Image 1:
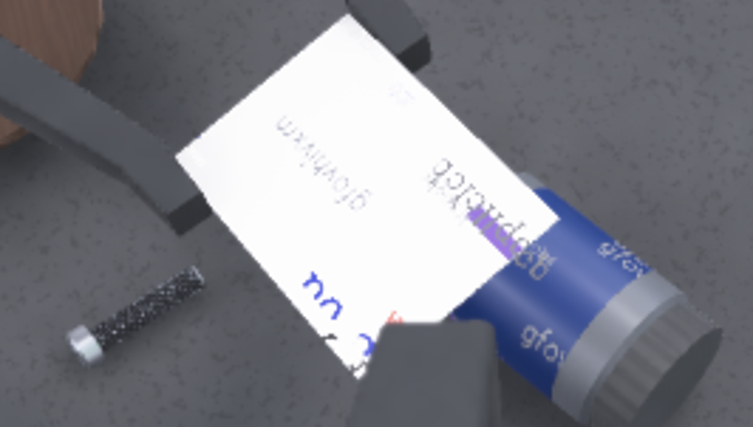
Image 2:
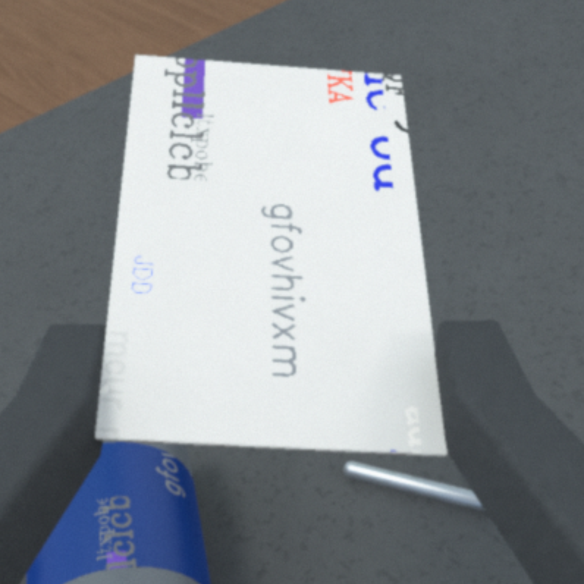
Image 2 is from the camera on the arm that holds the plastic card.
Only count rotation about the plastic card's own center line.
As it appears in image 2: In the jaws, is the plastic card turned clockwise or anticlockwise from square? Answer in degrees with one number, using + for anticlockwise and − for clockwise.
-7
